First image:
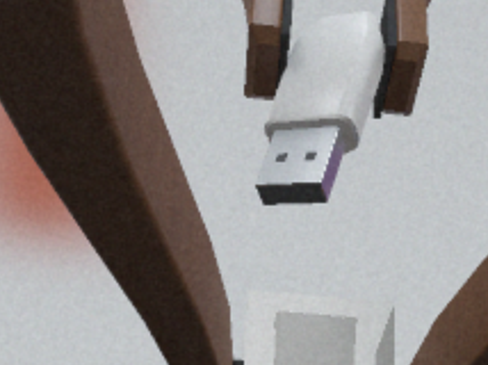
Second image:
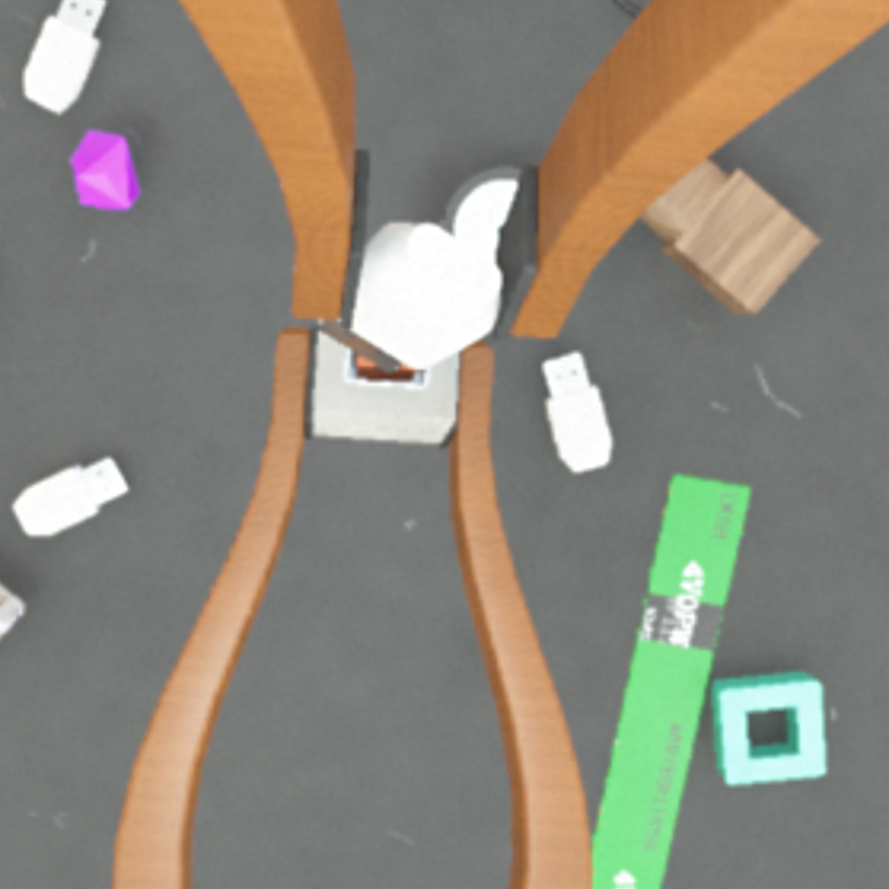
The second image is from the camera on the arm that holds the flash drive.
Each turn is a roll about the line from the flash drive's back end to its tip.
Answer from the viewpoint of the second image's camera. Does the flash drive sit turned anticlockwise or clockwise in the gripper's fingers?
clockwise
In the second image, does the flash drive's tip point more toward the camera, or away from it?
away
